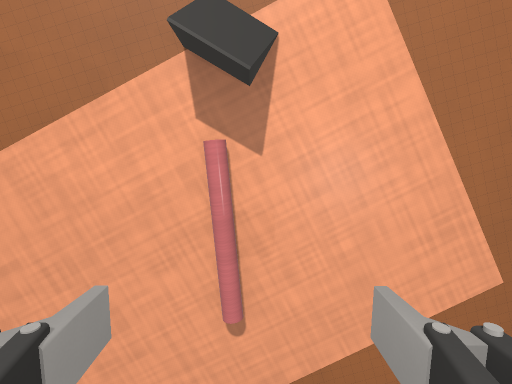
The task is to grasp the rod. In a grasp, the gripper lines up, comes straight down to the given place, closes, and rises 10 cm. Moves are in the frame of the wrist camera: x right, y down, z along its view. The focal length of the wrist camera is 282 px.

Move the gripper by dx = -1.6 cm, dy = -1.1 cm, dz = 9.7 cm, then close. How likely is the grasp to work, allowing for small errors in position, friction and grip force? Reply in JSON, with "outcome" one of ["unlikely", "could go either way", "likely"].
{"outcome": "unlikely"}

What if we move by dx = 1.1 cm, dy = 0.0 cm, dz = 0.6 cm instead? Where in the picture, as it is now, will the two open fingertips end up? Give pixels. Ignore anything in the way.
(143, 306) and (392, 306)

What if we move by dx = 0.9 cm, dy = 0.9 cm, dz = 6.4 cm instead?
(177, 282) and (344, 282)
